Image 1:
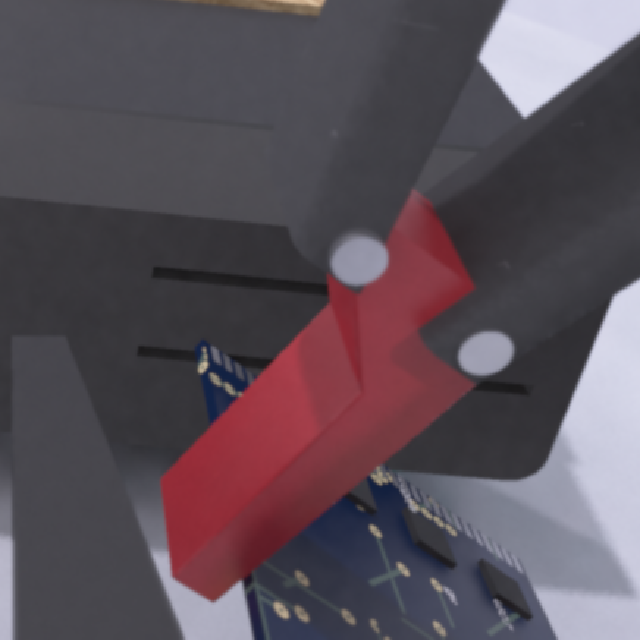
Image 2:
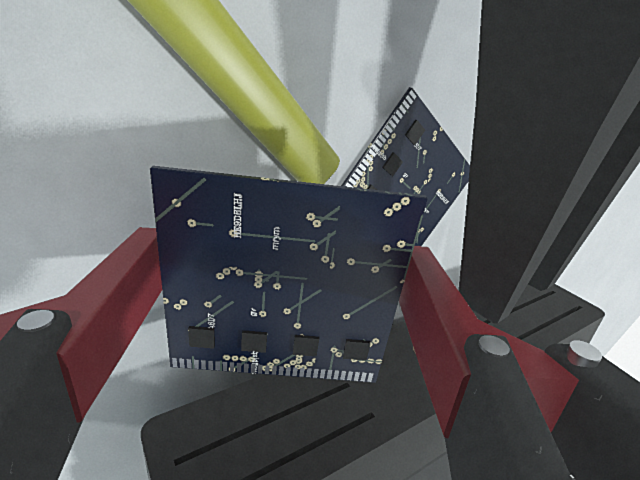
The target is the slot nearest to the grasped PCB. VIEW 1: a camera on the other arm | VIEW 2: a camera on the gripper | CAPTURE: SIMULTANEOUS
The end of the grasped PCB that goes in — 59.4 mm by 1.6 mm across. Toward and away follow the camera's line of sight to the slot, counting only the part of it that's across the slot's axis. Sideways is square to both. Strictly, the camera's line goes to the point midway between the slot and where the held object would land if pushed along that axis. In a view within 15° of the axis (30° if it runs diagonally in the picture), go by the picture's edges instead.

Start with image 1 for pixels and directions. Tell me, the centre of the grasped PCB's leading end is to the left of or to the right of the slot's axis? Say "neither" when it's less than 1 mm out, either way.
neither
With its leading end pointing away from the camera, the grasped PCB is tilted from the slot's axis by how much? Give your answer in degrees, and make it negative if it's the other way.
2
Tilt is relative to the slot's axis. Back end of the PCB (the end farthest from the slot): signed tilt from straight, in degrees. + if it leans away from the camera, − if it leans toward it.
-2°
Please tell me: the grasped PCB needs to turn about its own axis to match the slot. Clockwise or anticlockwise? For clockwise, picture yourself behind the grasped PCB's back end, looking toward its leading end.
anticlockwise
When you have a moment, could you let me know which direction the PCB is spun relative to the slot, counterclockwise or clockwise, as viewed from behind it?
Clockwise
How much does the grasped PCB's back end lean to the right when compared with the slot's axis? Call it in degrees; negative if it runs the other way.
1
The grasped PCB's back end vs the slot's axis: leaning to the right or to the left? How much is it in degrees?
right, 1 degree
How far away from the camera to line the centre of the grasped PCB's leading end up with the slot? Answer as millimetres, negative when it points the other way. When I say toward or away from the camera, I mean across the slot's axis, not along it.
0.0
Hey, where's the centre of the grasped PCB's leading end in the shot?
(363, 456)
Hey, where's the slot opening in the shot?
(335, 370)
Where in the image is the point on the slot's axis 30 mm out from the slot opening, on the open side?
(380, 506)
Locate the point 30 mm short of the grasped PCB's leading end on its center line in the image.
(420, 613)
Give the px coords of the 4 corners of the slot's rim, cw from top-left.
(142, 345), (530, 385), (526, 395), (140, 356)
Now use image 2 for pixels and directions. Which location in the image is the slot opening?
(272, 418)
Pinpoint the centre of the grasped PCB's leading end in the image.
(275, 373)
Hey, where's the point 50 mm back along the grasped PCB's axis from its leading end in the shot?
(288, 222)
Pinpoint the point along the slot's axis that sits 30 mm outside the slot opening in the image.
(276, 347)
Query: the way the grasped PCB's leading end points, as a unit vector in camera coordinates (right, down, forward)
[-0.12, 0.86, 0.50]
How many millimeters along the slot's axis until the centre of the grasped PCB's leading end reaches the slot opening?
19.9 mm
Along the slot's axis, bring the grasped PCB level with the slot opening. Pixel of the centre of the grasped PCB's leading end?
(272, 418)
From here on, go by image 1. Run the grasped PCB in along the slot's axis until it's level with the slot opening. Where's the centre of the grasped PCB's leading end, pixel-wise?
(334, 371)
